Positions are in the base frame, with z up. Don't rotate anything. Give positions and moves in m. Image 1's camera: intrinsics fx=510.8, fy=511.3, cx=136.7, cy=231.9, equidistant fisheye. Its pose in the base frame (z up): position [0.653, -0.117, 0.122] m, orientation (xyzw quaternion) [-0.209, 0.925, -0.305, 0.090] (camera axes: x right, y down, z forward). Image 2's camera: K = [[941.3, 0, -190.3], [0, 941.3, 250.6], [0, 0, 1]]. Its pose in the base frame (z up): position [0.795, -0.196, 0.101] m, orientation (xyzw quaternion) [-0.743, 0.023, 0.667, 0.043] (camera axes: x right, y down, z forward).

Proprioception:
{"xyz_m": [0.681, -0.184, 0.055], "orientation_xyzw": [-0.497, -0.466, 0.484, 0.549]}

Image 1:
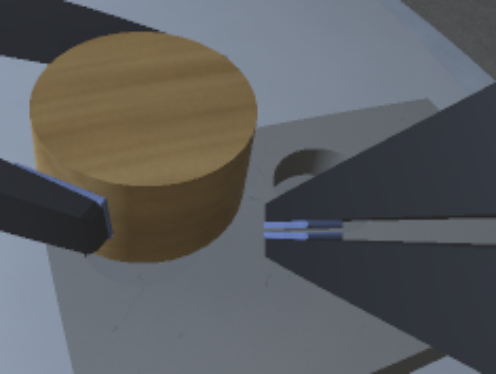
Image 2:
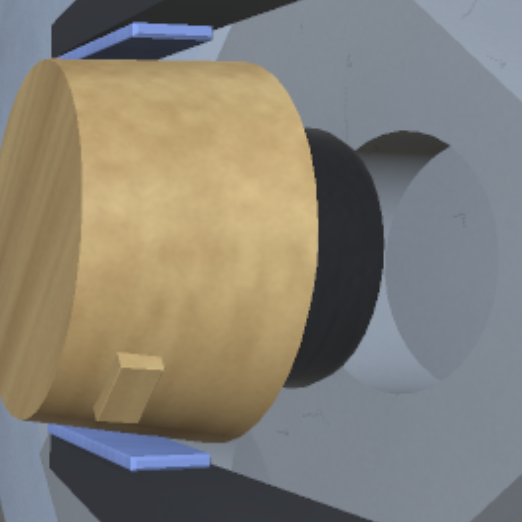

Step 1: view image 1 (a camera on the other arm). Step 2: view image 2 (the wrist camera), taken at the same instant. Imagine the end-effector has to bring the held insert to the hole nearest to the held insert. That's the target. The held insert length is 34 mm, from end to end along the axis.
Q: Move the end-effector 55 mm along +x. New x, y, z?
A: [0.736, -0.184, 0.055]
